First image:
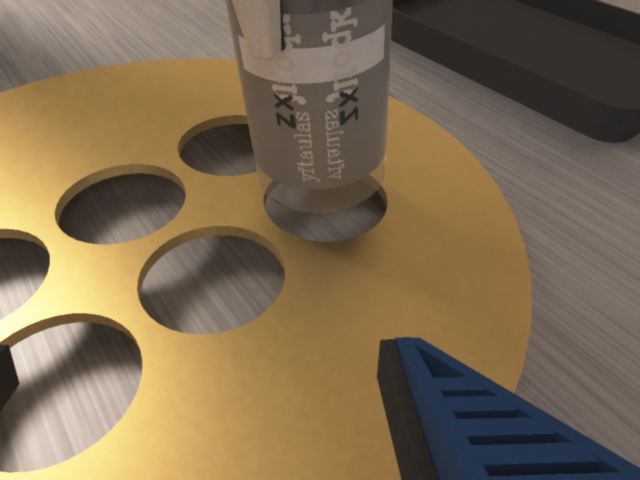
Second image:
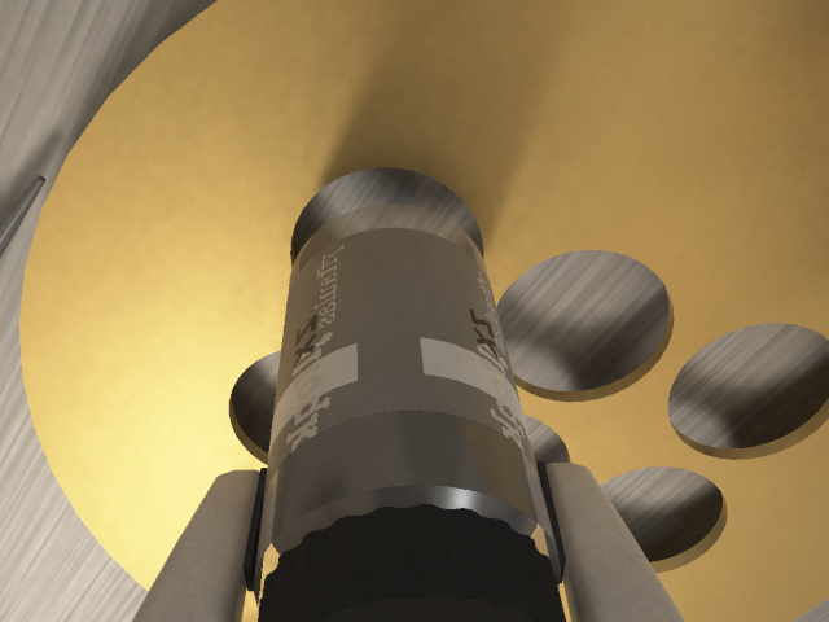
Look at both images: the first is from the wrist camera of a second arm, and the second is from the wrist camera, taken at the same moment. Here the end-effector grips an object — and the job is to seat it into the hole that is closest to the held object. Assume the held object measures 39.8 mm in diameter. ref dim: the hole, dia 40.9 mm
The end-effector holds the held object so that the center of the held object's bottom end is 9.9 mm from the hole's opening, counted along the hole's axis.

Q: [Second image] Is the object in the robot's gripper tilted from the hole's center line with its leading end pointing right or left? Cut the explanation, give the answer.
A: left
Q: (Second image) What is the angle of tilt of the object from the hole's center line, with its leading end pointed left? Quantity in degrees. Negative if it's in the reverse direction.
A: 4
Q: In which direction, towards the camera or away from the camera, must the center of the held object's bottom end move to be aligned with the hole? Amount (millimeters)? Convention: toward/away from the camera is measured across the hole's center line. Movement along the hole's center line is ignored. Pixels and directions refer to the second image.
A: towards, 1.1 mm
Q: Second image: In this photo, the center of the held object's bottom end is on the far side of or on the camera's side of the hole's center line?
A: far side
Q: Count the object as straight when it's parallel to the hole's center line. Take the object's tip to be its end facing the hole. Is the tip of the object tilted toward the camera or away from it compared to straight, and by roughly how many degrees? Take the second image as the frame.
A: Toward the camera, 3°
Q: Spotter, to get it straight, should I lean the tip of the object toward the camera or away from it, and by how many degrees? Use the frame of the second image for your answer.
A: Away from the camera, 3°
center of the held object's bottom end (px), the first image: [322, 174]
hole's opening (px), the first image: [325, 198]
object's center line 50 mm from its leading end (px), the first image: [310, 14]
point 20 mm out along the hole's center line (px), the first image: [326, 147]
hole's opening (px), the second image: [387, 258]
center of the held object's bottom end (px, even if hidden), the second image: [389, 286]
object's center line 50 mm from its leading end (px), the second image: [401, 470]
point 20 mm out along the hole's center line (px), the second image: [384, 308]
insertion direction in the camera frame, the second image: [0.00, -0.53, 0.84]
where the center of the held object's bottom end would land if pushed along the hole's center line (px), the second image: [390, 263]
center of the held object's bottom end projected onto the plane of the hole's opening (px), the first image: [321, 198]
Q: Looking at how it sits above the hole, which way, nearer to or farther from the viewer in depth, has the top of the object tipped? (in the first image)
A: Toward the viewer
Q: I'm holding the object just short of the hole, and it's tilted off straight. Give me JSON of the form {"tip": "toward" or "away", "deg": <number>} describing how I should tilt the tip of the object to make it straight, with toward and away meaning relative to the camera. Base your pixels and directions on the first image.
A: {"tip": "toward", "deg": 2}
